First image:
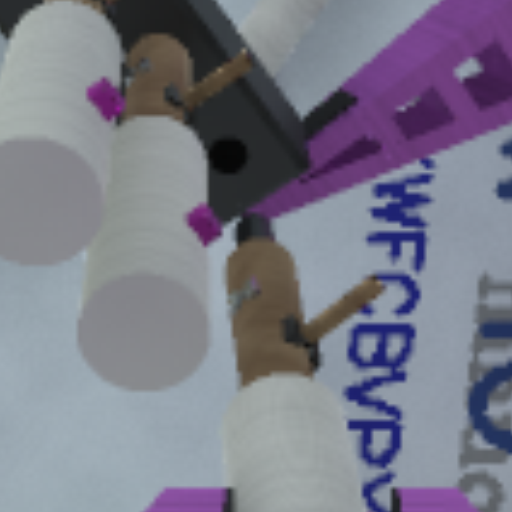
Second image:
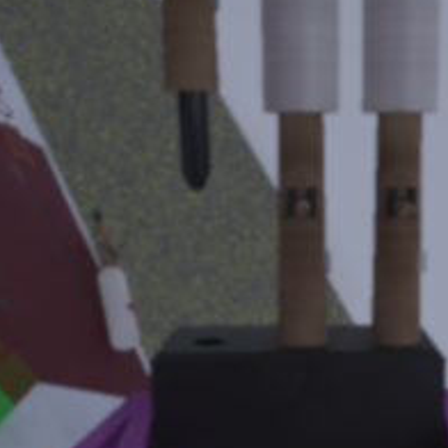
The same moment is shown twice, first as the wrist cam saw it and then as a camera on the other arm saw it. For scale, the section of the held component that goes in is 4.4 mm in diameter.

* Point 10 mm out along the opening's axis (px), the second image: (207, 278)
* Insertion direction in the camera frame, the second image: [0.00, 0.97, 0.22]
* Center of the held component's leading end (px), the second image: (197, 190)
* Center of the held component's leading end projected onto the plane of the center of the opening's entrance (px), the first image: (246, 150)
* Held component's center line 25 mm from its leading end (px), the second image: (188, 5)
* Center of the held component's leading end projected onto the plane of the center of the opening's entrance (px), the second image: (202, 345)
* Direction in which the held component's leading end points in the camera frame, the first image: [-0.12, -0.47, 0.88]
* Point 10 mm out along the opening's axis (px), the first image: (229, 185)
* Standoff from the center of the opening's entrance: 23.3 mm
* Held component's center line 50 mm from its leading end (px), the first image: (285, 441)
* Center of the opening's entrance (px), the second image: (209, 342)
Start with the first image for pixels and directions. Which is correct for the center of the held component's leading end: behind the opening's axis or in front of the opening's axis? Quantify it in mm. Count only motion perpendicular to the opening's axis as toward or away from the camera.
In front, 0.6 mm
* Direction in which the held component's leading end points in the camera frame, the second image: [0.01, 0.97, 0.25]
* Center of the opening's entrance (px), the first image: (228, 155)
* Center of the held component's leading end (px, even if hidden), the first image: (252, 222)
